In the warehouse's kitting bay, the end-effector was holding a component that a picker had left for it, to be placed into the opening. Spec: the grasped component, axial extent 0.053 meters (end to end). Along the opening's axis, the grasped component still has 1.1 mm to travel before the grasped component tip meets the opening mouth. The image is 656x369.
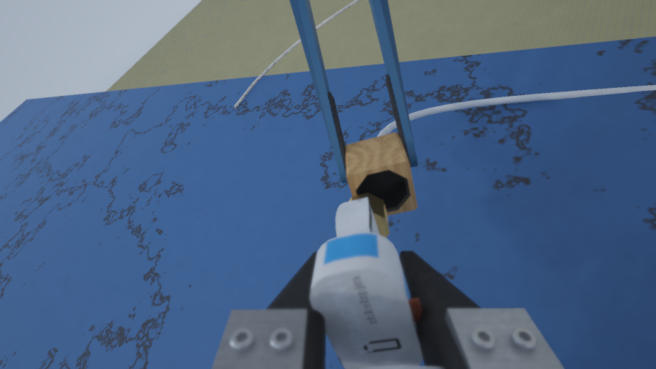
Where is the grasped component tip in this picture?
(365, 210)

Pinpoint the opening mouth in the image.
(383, 193)

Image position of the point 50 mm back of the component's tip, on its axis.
(368, 318)

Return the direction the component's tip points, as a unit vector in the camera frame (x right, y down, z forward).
[0.09, -0.48, 0.87]

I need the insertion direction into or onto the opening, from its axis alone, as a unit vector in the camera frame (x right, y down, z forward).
[0.02, -0.58, 0.82]

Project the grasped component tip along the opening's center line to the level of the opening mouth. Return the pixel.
(365, 208)

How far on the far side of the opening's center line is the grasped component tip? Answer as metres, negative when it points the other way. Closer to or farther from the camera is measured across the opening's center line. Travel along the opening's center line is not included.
0.006

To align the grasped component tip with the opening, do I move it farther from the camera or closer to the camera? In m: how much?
Closer, 0.006 m

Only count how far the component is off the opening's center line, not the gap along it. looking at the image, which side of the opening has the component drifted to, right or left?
left

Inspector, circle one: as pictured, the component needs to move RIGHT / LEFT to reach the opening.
Right

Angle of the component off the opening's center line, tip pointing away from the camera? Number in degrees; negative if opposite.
7

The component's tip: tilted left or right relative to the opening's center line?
Right

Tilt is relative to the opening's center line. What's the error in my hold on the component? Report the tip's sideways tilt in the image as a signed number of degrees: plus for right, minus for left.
3°
